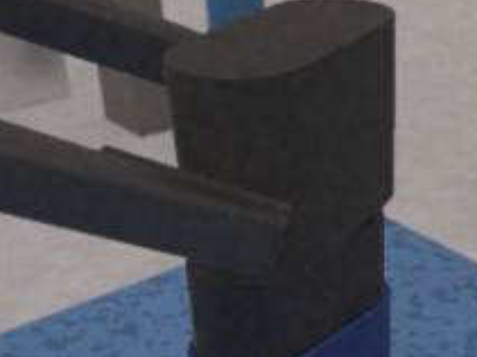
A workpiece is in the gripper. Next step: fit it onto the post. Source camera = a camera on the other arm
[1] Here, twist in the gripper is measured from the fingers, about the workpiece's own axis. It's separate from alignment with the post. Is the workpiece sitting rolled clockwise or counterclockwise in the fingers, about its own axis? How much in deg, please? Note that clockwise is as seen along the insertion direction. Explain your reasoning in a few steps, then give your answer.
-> Across its leading end, its midline runs from (247, 205) to (354, 233)
Square in the fingers, that would run from (237, 216) to (362, 221)
So it's rolled about 22° clockwise
=> Clockwise, 22°
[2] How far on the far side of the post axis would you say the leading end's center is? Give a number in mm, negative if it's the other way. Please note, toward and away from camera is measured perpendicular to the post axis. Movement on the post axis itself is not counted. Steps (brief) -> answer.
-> Leading end at (299, 218), post at (290, 234)
Gap along the axis ≈ 5.3 mm
Pushed straight on, it lands at (300, 245)
Its miss has a component of 11.7 px to the near side
Scale that way ≈ 2.63 px/mm
Offset = 11.7 / 2.63 = 4.4 mm
=> -4.4
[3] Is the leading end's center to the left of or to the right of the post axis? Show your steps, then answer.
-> Leading end at (299, 218), post at (290, 234)
Gap along the axis ≈ 5.3 mm
Pushed straight on, it lands at (300, 245)
Its miss has a component of 9.8 px right
Scale that way ≈ 5.64 px/mm
Offset = 9.8 / 5.64 = 1.7 mm
=> Right
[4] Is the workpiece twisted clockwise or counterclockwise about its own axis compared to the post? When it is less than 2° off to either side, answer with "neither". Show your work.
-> Across its leading end, its midline runs from (247, 205) to (354, 233)
Matched to the post, that would run from (254, 201) to (347, 237)
So it's rolled about 10° counterclockwise
=> Counterclockwise
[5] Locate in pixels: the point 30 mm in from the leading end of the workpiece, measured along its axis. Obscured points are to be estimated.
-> (288, 49)
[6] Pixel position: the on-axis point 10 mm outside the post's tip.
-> (287, 183)
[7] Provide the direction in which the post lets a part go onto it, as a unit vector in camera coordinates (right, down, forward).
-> [-0.02, 0.87, 0.49]
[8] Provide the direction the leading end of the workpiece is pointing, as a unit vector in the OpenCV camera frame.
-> [-0.01, 0.86, 0.51]
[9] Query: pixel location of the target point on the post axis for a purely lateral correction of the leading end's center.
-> (289, 208)
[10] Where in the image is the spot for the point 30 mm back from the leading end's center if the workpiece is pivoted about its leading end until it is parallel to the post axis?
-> (291, 48)
